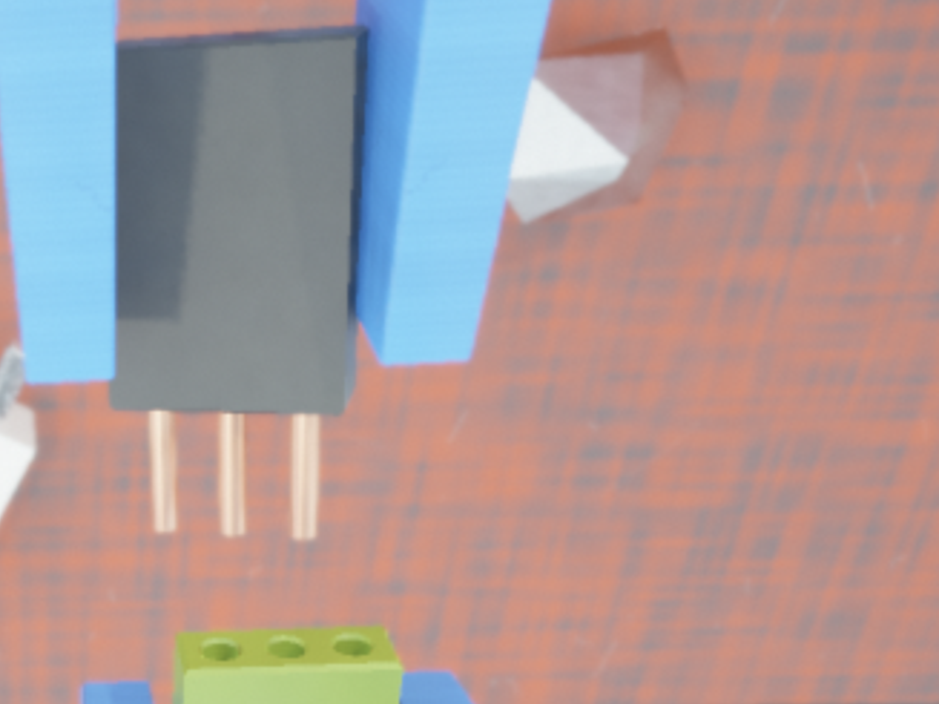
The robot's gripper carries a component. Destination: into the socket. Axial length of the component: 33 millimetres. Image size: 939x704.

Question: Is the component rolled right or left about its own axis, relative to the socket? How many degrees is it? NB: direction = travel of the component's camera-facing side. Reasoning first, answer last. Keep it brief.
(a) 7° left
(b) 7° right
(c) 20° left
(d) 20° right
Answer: Across its tip, its midline runs from [153, 525] to [315, 534]
Matched to the socket, that would run from [151, 536] to [315, 523]
So it's rolled about 20° left
=> c
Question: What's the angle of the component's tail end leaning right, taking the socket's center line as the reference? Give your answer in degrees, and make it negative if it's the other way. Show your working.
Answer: Tip at [232, 530]
30 mm back along its center line: [230, 94]
If it were straight, that would be at [256, 98]
The difference has a component of 27.5 px left
At about 16.04 px/mm, that's 27.5 / 16.04 = 1.7 mm
Its tail end leans asin(1.7 / 30) = 3° that way, so its tip points right
=> -3
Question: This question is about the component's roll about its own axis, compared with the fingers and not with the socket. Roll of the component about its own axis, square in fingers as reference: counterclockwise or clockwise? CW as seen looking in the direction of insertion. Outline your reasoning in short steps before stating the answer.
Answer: Across its tip, its midline runs from [153, 525] to [315, 534]
Square in the fingers, that would run from [151, 536] to [315, 523]
So it's rolled about 20° clockwise
=> Clockwise
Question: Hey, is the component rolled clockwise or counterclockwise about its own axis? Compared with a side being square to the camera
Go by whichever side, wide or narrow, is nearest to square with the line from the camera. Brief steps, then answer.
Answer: Across its tip, its midline runs from [153, 525] to [315, 534]
Square to the camera, that would run from [150, 532] to [316, 528]
So it's rolled about 12° clockwise
=> Clockwise
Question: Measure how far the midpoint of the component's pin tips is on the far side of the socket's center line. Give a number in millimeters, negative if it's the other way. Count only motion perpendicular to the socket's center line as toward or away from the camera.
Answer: -1.3
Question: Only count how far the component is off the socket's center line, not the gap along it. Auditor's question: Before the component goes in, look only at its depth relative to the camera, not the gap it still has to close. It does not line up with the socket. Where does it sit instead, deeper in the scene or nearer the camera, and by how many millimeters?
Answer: Nearer the camera, 1.3 mm
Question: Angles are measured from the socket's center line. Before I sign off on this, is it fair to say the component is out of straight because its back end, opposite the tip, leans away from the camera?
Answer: Yes
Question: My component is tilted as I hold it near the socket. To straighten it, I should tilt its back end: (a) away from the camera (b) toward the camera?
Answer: b
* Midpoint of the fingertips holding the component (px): [229, 315]
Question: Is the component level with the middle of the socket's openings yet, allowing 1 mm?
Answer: No
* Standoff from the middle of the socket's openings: 10.4 mm
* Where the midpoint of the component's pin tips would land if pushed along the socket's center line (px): [226, 651]
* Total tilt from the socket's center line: 5°
